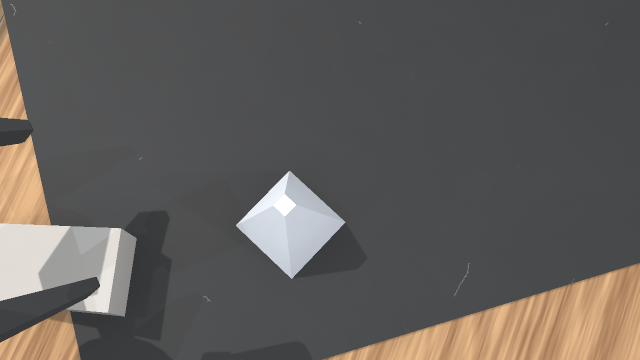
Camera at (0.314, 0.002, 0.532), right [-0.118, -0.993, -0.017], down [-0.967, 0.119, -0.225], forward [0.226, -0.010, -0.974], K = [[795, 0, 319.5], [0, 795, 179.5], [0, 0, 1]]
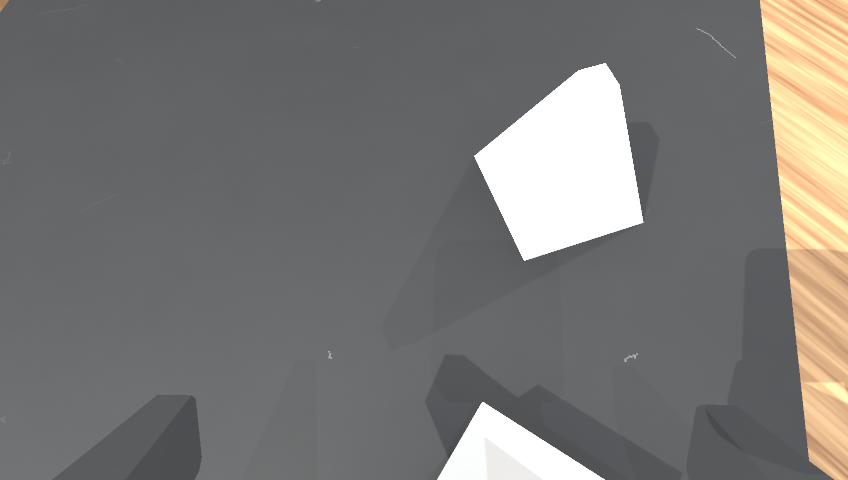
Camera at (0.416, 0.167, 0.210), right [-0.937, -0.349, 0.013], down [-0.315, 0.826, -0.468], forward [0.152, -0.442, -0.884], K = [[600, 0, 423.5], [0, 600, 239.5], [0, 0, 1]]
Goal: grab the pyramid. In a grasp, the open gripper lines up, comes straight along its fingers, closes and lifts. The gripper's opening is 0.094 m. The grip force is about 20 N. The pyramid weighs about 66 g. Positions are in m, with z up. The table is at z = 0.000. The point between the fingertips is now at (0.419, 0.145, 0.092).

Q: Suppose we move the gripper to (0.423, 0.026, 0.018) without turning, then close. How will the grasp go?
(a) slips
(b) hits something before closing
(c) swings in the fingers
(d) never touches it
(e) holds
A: e

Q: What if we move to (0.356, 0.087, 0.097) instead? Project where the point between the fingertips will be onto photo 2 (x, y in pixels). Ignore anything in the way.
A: (816, 268)

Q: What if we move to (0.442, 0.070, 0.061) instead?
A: (451, 179)

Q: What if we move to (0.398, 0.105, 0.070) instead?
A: (573, 321)

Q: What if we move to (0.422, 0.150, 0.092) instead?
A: (418, 449)
